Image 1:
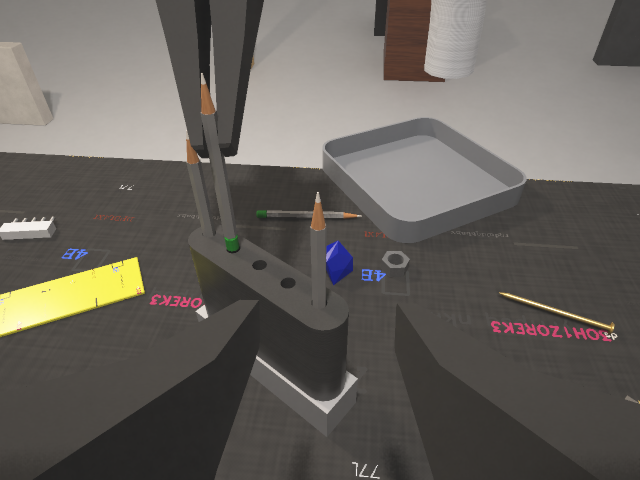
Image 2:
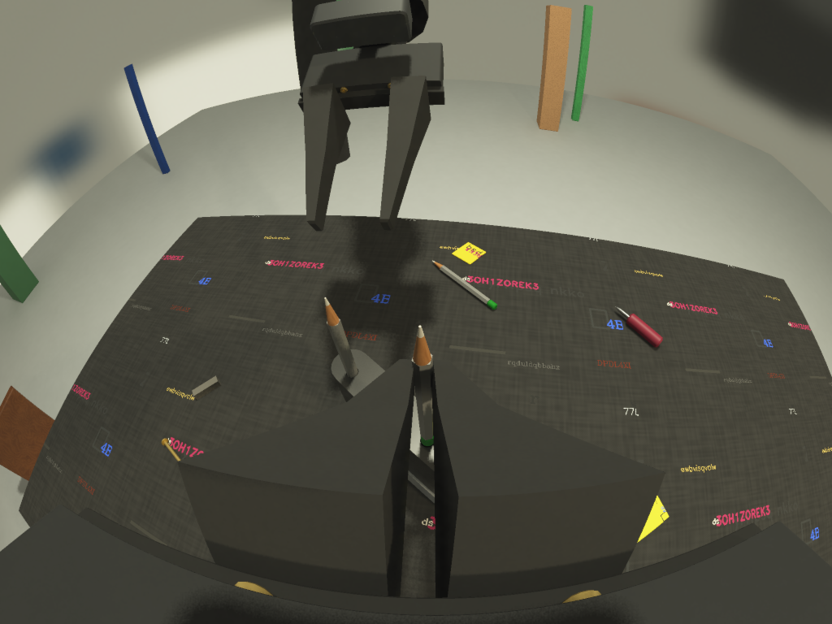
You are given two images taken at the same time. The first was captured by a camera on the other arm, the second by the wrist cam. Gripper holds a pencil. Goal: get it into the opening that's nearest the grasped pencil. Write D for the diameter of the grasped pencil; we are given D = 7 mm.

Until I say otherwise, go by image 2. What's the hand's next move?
It's lined up and straight, so guide it straight in.
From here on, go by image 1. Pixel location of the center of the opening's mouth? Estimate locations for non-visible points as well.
(233, 248)
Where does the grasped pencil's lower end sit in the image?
(233, 248)
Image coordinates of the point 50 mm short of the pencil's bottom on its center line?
(218, 169)
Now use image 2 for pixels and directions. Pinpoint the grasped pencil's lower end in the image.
(427, 440)
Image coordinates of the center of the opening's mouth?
(427, 440)
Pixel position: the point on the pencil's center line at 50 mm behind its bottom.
(424, 397)
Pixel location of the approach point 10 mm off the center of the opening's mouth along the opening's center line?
(427, 433)
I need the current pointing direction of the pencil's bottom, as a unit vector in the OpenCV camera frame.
[0.05, 0.65, 0.76]
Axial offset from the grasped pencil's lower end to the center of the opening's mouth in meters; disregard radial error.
0.0002 m
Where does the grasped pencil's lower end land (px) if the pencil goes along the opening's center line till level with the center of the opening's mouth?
(427, 440)
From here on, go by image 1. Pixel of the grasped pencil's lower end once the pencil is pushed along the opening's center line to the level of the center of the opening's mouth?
(233, 248)
